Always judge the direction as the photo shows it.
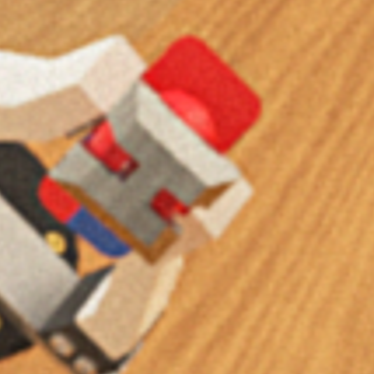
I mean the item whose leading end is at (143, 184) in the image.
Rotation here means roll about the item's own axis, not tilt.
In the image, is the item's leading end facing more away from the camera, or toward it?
toward

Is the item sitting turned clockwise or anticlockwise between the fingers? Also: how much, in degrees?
anticlockwise, 7°

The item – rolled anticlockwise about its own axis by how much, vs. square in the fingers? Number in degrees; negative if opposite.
7
